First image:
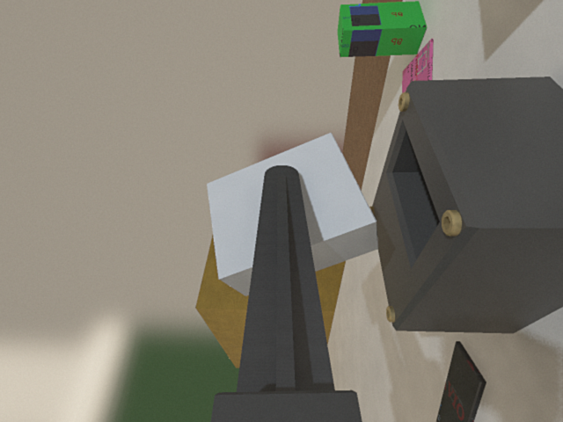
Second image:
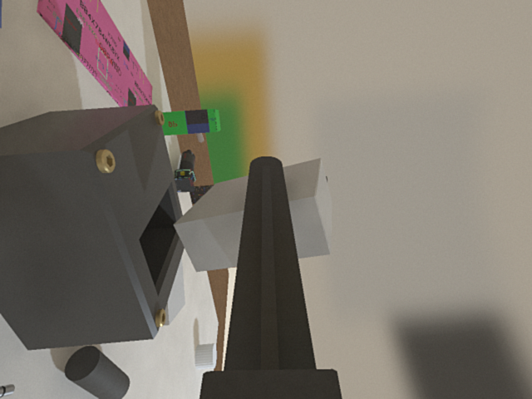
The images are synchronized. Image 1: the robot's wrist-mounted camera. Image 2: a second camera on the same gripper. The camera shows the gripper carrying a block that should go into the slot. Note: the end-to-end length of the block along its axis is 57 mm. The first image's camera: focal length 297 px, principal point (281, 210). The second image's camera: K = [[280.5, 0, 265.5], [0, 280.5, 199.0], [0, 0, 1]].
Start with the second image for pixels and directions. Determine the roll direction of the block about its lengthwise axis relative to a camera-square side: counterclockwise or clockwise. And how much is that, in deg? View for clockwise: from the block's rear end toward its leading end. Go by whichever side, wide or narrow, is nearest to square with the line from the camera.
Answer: Counterclockwise, 24°

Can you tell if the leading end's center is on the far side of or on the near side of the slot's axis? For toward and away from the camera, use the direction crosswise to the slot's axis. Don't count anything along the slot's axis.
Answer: Far side

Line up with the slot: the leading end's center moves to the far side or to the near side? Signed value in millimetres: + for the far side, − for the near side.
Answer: -1.5

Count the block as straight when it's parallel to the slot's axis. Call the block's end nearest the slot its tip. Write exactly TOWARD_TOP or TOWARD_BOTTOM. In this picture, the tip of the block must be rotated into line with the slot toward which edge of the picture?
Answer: TOWARD_TOP

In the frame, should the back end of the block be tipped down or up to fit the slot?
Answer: down

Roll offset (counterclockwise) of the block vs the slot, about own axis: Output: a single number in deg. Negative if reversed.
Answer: -6

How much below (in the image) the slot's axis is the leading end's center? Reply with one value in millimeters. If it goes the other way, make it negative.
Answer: -3.0

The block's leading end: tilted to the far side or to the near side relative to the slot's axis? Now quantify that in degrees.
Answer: Far side, 20°

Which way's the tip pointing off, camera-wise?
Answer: Away from the camera.

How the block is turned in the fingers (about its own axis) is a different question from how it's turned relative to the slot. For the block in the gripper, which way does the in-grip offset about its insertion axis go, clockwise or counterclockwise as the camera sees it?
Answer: clockwise
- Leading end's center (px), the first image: (354, 189)
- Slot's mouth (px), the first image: (406, 191)
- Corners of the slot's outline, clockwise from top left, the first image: (402, 126), (435, 220), (411, 261), (387, 172)
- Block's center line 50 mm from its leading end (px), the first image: (240, 233)
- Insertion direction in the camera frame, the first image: [1.00, 0.00, -0.07]
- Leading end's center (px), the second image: (206, 222)
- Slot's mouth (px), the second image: (165, 232)
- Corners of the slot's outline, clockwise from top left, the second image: (171, 186), (181, 226), (158, 289), (142, 240)
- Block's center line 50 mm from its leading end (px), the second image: (309, 202)
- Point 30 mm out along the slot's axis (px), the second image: (229, 227)
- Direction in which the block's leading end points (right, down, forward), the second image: [-0.93, 0.19, 0.32]
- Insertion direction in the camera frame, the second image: [-1.00, 0.08, -0.02]
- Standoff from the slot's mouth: 19.0 mm
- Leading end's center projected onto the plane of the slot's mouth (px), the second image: (166, 225)
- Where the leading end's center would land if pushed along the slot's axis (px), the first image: (403, 188)

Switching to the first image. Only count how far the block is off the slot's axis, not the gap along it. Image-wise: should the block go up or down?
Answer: Down

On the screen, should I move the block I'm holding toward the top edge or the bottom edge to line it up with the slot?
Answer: bottom
